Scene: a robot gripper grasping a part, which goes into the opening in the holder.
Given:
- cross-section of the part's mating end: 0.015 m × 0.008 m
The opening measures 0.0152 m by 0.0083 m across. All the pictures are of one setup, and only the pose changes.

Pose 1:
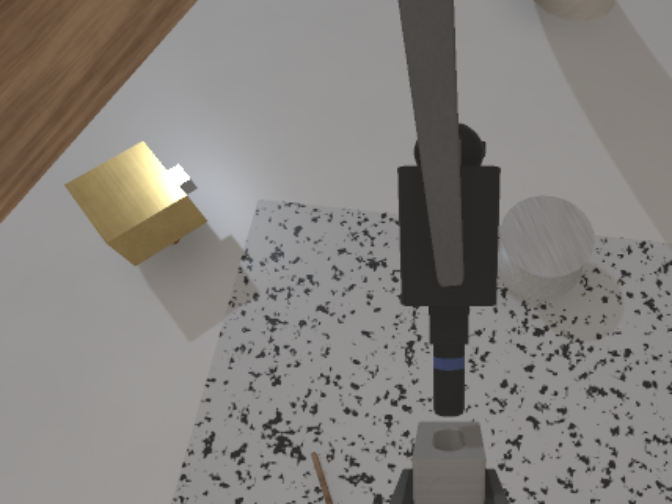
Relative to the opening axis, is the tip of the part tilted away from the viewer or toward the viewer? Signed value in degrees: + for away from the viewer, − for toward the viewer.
0

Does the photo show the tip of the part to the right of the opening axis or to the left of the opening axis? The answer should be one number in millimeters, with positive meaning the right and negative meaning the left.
0

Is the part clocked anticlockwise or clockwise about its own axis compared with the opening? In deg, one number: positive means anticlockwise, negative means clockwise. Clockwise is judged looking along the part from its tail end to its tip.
0

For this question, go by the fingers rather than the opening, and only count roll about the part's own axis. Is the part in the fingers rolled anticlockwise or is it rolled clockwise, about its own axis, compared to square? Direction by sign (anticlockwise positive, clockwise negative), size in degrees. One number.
0
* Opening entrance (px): [449, 438]

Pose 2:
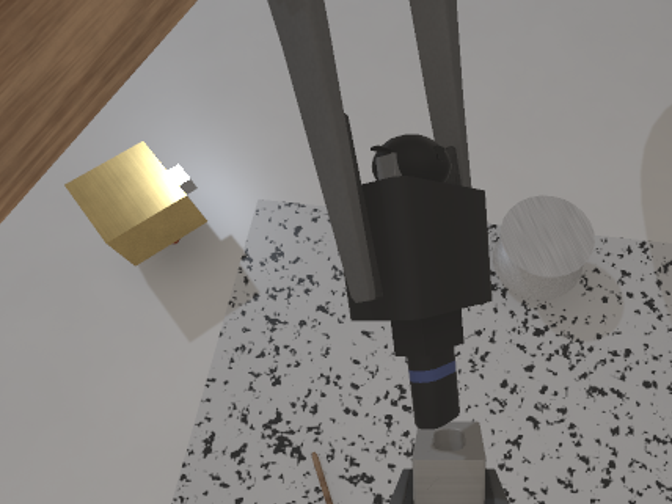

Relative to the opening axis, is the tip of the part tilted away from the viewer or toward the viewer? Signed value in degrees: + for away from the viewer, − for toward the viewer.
-1

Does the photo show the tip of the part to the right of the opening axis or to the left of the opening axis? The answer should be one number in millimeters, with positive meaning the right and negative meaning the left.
-3

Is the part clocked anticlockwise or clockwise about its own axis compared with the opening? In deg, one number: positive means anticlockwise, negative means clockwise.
-33

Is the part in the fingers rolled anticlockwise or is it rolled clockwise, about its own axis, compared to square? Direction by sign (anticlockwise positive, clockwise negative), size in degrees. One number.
1
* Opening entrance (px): [449, 438]

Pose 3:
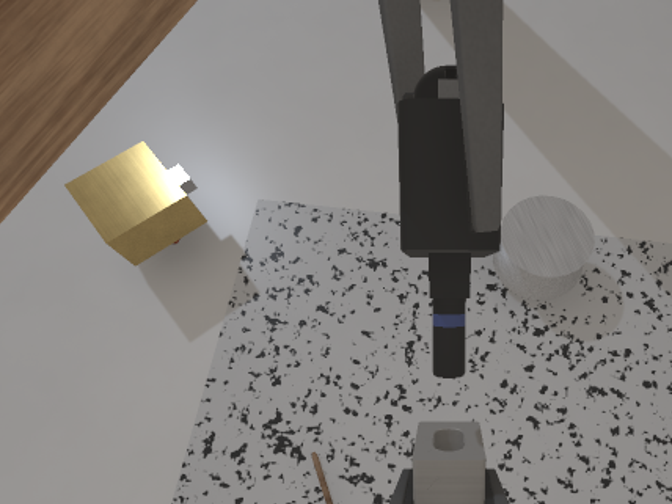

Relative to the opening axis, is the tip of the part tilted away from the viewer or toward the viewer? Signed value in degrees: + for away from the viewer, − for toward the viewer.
-3

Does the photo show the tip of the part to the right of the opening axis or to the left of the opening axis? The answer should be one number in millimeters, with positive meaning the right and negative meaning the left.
0

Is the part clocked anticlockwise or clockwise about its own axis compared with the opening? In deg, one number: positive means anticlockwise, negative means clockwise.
2

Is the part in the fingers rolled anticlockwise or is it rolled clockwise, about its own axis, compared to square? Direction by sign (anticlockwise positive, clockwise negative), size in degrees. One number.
-17
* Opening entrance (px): [449, 438]
